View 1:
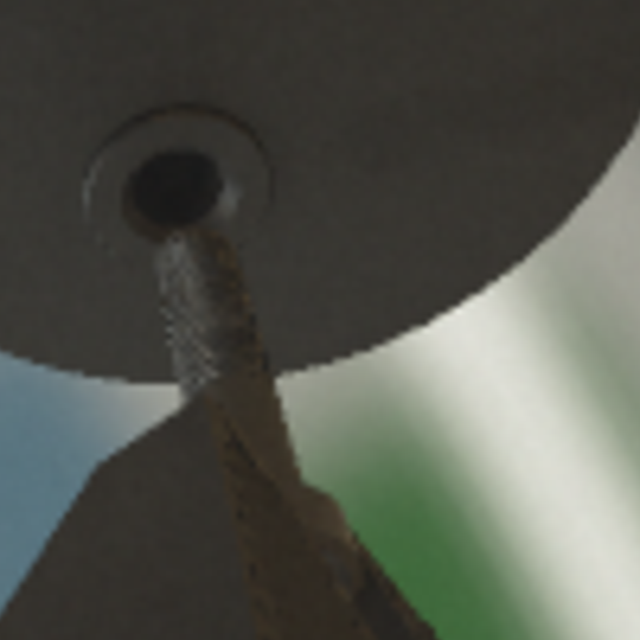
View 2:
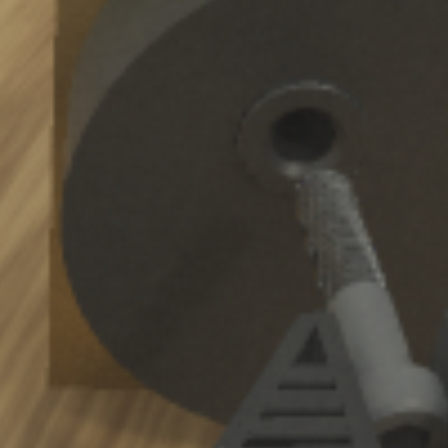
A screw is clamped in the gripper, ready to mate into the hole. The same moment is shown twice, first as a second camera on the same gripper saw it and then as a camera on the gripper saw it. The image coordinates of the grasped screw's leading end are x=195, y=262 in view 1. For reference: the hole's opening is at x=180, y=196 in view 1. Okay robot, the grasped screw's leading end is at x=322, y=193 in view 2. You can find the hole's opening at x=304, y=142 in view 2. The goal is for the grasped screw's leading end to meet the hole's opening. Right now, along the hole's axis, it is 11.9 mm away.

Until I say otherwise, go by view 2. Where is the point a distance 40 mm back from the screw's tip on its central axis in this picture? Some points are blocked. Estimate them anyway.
x=392, y=419
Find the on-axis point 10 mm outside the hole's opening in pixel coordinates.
x=314, y=184
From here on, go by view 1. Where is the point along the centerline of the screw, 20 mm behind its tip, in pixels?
x=229, y=395
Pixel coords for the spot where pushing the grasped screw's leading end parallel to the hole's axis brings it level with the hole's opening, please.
x=174, y=191
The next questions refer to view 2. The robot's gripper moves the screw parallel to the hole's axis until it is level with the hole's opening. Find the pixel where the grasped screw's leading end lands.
x=310, y=143
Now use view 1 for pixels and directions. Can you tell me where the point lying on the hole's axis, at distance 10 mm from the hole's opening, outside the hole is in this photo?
x=197, y=255
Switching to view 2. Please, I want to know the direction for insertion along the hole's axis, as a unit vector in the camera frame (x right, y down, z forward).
[-0.01, -0.61, 0.79]
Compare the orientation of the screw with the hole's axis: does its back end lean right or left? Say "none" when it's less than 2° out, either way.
Right
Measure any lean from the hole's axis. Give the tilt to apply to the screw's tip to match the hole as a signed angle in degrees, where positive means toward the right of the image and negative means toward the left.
+2.7°
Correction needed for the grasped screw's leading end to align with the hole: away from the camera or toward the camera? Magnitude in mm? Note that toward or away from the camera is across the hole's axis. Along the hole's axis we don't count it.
Toward, 0.3 mm
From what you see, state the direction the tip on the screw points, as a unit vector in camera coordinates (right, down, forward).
[-0.06, -0.62, 0.78]
